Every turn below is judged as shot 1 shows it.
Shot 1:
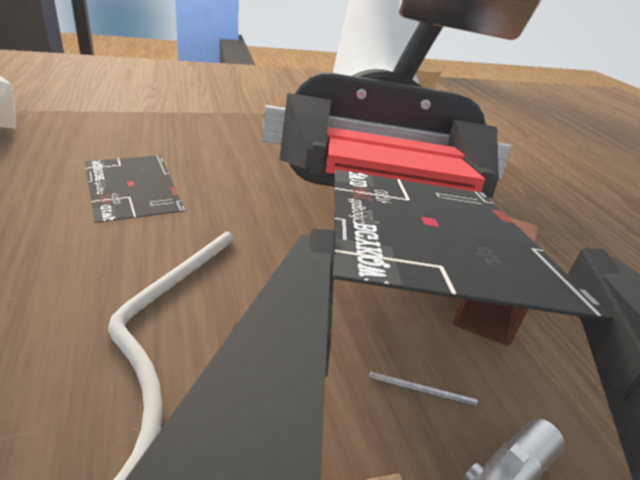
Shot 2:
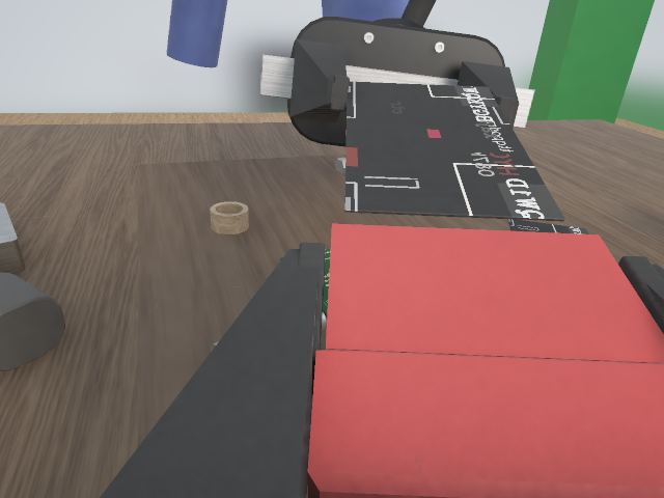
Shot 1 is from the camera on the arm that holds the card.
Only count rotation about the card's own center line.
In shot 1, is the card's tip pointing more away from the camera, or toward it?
away
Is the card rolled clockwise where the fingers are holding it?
yes
